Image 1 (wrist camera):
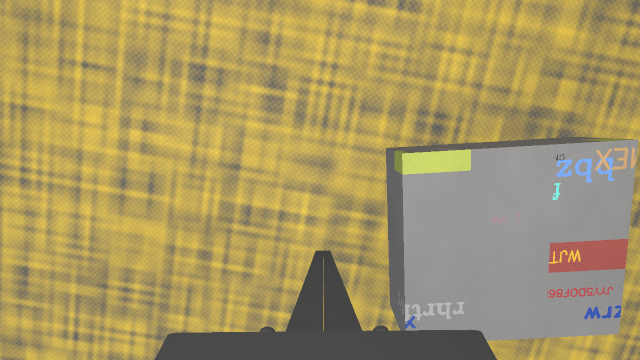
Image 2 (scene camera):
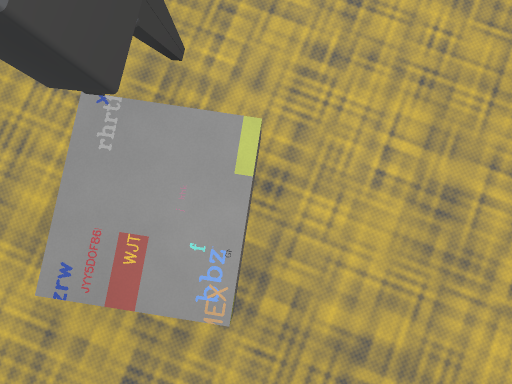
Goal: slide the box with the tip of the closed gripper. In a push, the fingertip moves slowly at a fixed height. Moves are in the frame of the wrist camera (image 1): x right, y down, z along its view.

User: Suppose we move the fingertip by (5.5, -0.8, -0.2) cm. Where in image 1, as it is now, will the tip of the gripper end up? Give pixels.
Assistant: (442, 238)

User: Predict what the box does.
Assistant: It slides along with almost no turn.
